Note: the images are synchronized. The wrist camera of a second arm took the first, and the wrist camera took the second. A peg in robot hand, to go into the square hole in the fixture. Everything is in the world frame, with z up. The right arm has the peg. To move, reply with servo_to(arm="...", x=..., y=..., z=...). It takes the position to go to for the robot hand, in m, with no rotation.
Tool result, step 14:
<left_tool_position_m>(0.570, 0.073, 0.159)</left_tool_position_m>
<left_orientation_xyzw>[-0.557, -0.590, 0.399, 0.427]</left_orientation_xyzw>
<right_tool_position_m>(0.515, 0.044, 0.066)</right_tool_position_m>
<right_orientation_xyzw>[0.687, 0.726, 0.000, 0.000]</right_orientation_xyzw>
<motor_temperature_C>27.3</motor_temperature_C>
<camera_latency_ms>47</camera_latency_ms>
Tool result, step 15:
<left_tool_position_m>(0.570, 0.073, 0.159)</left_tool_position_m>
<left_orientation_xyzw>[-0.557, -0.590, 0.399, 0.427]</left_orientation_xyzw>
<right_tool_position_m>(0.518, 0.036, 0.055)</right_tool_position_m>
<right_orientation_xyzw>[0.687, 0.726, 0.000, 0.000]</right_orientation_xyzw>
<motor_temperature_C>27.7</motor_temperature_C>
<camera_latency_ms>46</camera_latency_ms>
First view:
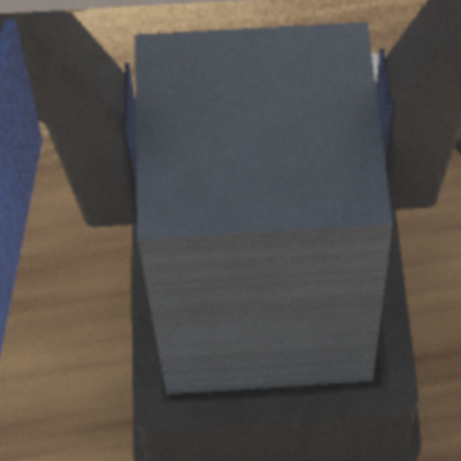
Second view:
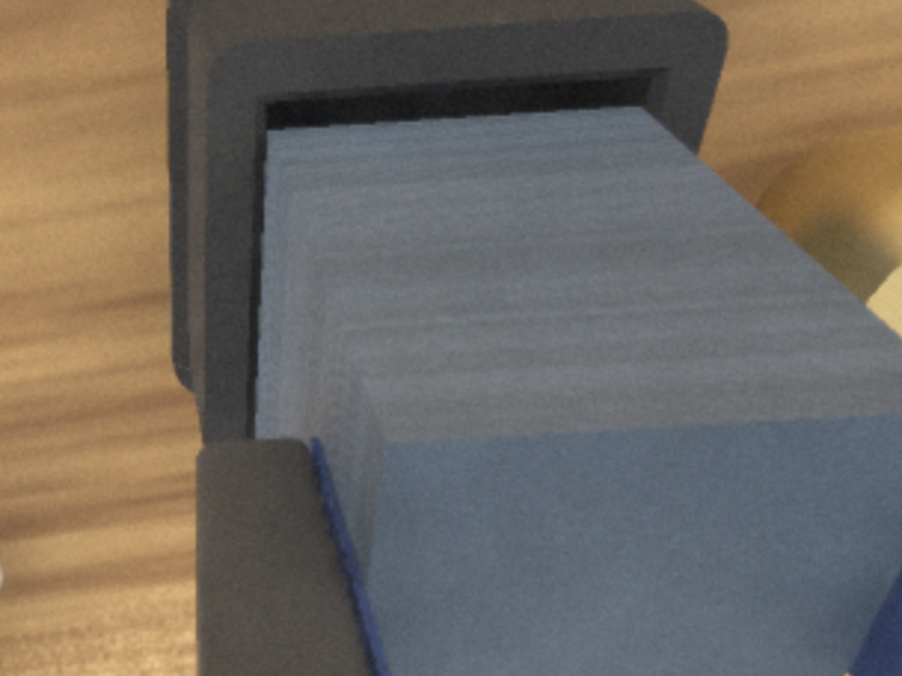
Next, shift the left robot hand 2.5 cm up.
servo_to(arm="left", x=0.570, y=0.073, z=0.184)
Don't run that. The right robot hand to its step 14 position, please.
servo_to(arm="right", x=0.515, y=0.044, z=0.066)
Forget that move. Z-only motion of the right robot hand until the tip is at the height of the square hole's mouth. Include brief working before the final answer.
Now at (0.518, 0.036, 0.055)
Move by (0.000, 0.000, -0.002)
x: 0.518 + 0.000 = 0.518
y: 0.036 + 0.000 = 0.036
z: 0.055 - 0.002 = 0.053
Answer: servo_to(arm="right", x=0.518, y=0.036, z=0.053)
